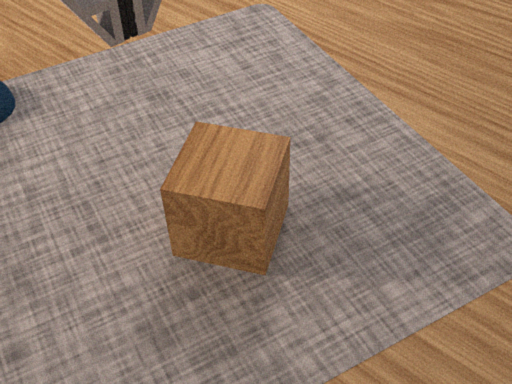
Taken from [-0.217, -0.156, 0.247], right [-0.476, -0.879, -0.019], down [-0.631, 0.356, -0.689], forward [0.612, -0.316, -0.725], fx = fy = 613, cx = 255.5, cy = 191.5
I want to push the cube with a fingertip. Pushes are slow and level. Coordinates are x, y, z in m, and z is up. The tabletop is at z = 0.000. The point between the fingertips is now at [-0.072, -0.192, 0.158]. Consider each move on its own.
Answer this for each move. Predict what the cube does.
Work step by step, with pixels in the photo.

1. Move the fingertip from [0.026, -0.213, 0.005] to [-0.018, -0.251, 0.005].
Center of mass: [230, 197]
Path: [146, 178] to [242, 205]
Looking along the push, its line passes 0.013 m left of the center of mass.
Pushing on the left turns it clockwise.
Answer: It slides, and turns clockwise by about 35° (seen from above).

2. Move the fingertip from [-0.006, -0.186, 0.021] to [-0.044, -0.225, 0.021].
Center of mass: [230, 197]
Path: [113, 215] to [218, 237]
Looking along the push, its line passes 0.023 m right of the center of mass.
Pushing on the right turns it counterclockwise.
Answer: It slides, and turns counterclockwise by about 40° (seen from above).

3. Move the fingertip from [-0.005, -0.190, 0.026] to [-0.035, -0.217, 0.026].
Center of mass: [230, 197]
Path: [119, 204] to [193, 224]
Looking along the push, its line passes 0.024 m right of the center of mass.
Pushing on the right turns it counterclockwise.
Answer: It slides, and turns counterclockwise by about 25° (seen from above).

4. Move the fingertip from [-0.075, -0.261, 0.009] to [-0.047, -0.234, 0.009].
Center of mass: [230, 197]
Path: [315, 270] to [238, 250]
Looking along the push, its line passes 0.019 m left of the center of mass.
Pushing on the left turns it clockwise.
Answer: It slides, and turns clockwise by about 30° (seen from above).

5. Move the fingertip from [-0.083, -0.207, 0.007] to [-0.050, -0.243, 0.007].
Center of mass: [230, 197]
Path: [222, 331] to [258, 250]
Looking along the push, its line passes 0.019 m right of the center of mass.
Pushing on the right turns it counterclockwise.
Answer: It slides, and turns counterclockwise by about 35° (seen from above).
